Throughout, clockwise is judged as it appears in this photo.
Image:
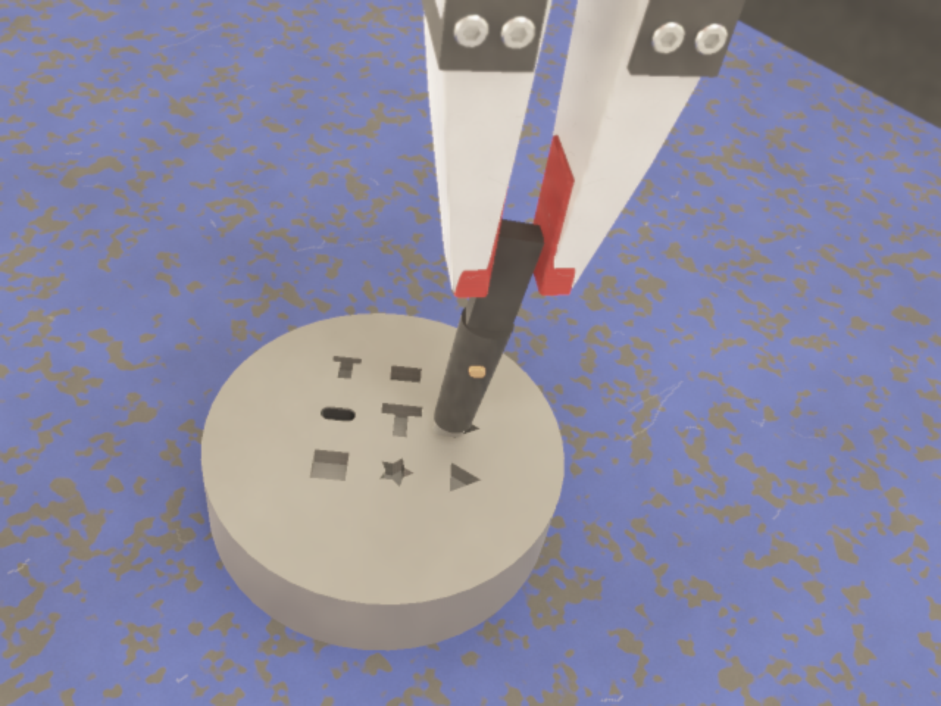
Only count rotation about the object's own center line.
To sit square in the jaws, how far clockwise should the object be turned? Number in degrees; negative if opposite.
-7
